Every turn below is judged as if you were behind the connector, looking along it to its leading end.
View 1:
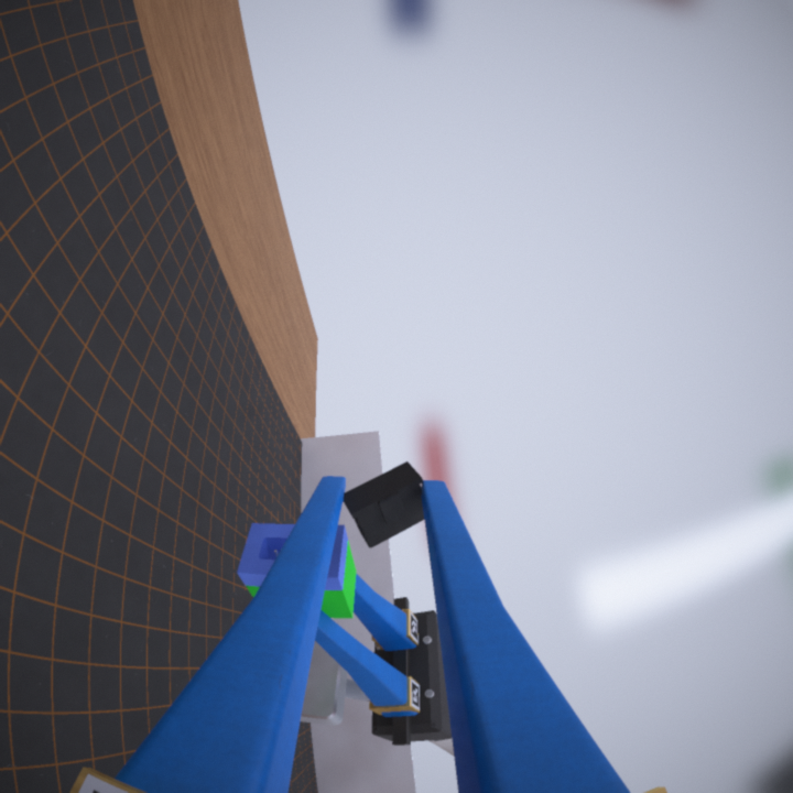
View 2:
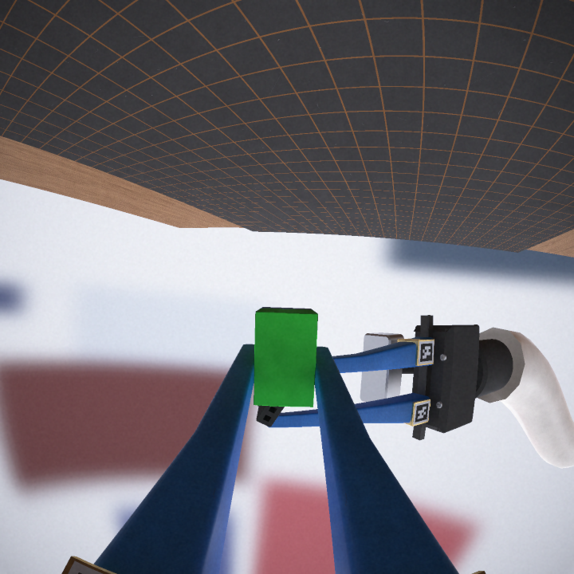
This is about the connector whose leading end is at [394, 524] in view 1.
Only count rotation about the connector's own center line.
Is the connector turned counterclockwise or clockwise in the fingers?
Counterclockwise
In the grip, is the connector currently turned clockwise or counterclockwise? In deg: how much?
Counterclockwise, 27°
